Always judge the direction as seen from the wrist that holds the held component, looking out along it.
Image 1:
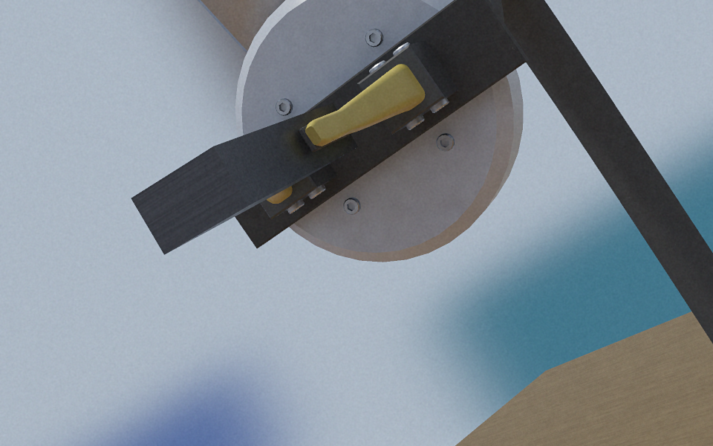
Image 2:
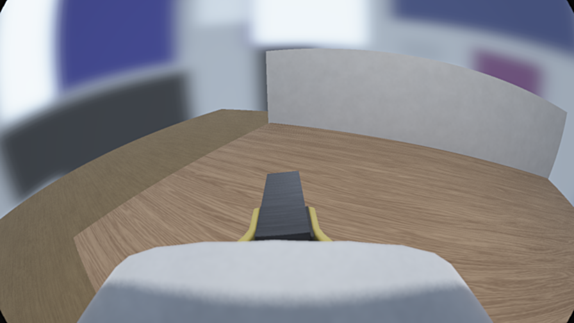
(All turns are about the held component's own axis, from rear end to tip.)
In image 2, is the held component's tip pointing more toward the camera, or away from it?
away
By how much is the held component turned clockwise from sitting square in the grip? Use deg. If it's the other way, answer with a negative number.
-5
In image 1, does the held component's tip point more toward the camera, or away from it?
toward
